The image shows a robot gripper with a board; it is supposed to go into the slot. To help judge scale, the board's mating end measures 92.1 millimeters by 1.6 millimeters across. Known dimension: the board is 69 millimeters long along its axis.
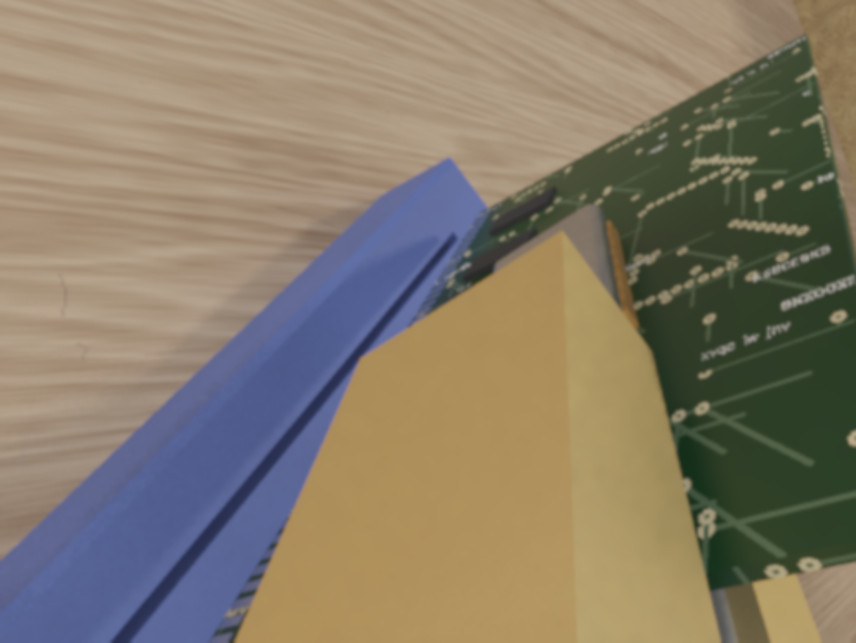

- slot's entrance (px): (321, 398)
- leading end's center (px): (385, 369)
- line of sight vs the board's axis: 47°
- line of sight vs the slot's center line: 34°
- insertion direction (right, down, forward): [-0.75, 0.32, 0.57]
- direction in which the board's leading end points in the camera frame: [-0.79, 0.40, 0.46]
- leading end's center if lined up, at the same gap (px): (375, 380)
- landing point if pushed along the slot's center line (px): (331, 388)
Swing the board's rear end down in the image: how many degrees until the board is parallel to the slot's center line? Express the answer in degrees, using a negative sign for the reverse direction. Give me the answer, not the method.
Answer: 4
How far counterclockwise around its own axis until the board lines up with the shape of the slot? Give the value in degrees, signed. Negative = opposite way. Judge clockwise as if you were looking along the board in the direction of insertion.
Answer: -1
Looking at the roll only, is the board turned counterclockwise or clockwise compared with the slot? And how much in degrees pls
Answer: counterclockwise, 1°
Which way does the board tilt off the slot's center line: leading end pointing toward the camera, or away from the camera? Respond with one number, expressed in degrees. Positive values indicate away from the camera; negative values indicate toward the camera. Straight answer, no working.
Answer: -7
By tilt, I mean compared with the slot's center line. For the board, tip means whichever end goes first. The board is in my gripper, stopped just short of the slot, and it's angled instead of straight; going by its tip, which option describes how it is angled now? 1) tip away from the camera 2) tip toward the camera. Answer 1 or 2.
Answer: 2
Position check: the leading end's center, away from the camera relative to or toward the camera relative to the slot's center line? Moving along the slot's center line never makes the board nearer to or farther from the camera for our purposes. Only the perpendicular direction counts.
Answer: away
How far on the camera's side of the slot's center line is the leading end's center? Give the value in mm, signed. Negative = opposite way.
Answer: -2.3
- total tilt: 8°
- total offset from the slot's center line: 2.5 mm
